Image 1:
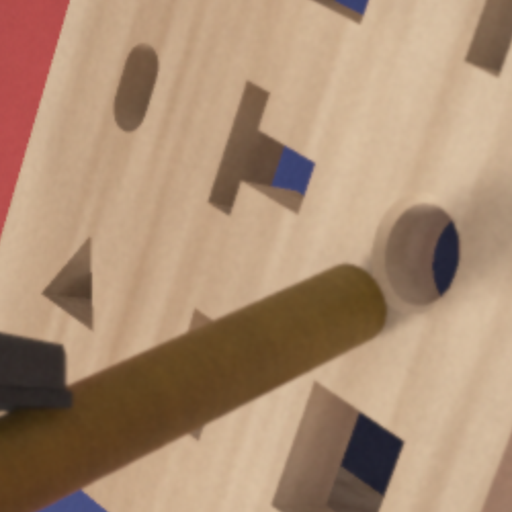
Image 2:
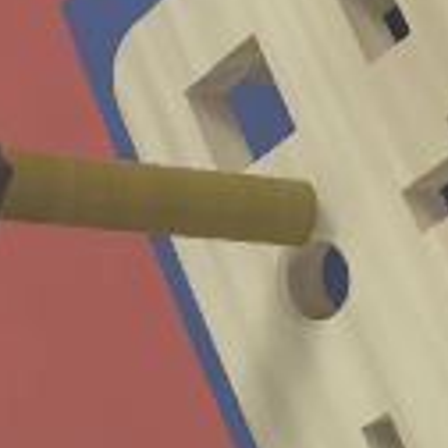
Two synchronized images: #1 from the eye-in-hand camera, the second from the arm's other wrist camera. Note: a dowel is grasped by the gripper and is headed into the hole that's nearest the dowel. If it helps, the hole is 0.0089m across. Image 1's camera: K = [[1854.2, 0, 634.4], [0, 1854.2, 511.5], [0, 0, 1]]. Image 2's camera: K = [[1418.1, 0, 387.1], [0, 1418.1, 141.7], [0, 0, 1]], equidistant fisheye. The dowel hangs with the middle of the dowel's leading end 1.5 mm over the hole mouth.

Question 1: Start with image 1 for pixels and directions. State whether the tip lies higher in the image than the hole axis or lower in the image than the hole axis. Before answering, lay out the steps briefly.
Tip at [353, 303], hole at [415, 253]
Gap along the axis ≈ 1.5 mm
Pushed straight in, it lands at [365, 304]
Its miss has a component of 57.6 px down in the image
Scale that way ≈ 11.52 px/mm
Offset = 57.6 / 11.52 = 5.0 mm
So: lower
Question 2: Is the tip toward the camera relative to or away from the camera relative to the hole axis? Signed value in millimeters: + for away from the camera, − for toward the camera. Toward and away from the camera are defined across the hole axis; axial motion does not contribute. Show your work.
Image 1: tip at [353, 303], hole at [415, 253]
Image 2: tip at [301, 213], hole at [312, 280]
Let g be the gap along the axis, d the offset away from image 1's camera, and s the offset downward in image 1
s ≈ 5.0 mm
In image 1 it looks 4.7 mm out along the axis: 0.7 g + 0.72 d - 0.02 s = 4.7
In image 2 it looks 0.3 mm out along the axis: 0.65 g - 0.59 d + 0.48 s = 0.3
Solving: g = 1.5 mm, d = 5.2 mm
So: 5.2
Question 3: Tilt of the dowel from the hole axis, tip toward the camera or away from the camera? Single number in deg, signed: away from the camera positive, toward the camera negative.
11
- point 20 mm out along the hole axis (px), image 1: [236, 224]
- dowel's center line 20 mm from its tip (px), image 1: [204, 374]
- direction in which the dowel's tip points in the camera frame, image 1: [0.47, -0.37, 0.80]
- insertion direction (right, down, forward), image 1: [0.60, 0.00, 0.80]
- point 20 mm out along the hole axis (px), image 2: [179, 295]
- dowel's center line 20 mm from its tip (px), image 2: [126, 196]
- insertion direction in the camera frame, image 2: [0.60, 0.00, 0.80]
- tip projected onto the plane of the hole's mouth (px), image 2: [310, 213]
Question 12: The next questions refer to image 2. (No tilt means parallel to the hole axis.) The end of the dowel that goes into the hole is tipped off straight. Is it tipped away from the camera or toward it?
toward
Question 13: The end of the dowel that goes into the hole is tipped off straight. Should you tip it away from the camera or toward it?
away
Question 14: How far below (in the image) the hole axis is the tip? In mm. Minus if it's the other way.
-7.2
